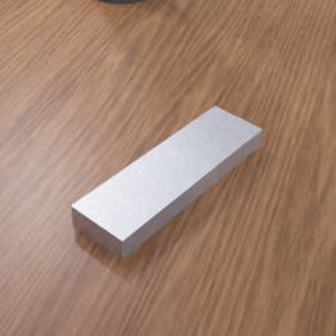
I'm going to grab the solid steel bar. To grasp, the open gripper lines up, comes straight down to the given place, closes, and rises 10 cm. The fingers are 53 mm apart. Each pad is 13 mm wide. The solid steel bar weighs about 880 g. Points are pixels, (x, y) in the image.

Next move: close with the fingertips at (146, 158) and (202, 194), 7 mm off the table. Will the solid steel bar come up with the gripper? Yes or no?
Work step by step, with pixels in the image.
Way in: clear.
The fingers overlap it by 10 mm from their tips.
Width at the pads: 44 mm
Once gripped, the pads press on it head-on.
Weight: about 880 g
Center of mass: (174, 173), 1 mm horizontally from the middle of where it's gripped
The pads can hold that.
Answer: Yes
